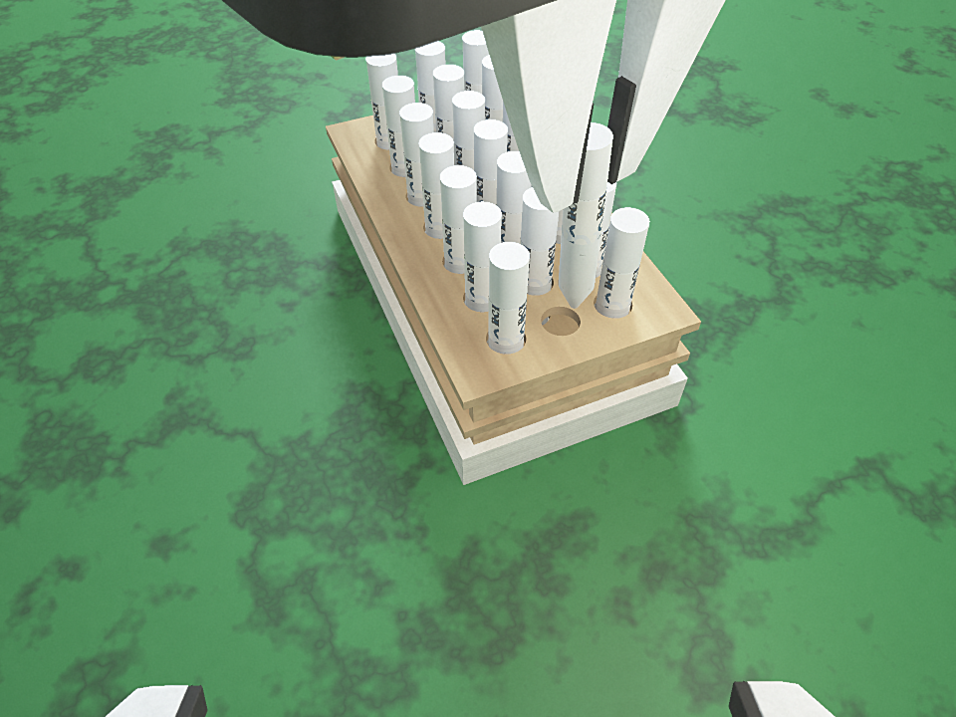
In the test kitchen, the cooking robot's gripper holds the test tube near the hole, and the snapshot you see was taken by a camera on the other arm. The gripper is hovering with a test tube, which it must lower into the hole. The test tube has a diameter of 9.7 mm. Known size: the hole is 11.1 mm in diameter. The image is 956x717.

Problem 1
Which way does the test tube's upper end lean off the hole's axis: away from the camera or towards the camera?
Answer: towards

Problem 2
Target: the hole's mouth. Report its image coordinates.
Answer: [560, 320]

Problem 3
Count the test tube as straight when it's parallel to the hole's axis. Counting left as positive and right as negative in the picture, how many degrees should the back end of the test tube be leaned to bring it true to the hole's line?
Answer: -2°

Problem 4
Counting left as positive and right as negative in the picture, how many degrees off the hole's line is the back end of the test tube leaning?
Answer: 2°

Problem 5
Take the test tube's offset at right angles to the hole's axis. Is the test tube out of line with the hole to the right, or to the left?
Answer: right

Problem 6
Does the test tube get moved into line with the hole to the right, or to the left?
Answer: left

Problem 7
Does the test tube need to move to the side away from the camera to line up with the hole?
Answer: No

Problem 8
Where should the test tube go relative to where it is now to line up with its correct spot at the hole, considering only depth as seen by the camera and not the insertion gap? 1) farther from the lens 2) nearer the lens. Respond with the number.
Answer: 2

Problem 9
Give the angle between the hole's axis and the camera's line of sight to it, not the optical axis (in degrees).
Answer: 42

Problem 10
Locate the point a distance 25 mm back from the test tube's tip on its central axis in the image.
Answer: [580, 239]

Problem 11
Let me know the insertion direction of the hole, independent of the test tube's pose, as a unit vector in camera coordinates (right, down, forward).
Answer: [0.00, 0.63, 0.78]

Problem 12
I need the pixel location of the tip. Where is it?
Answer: [574, 305]

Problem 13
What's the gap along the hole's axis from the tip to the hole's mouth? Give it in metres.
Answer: 0.003 m

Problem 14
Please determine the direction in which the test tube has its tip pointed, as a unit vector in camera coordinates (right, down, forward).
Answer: [0.04, 0.60, 0.80]

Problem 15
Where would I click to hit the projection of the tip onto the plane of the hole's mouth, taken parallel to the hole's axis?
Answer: [573, 312]
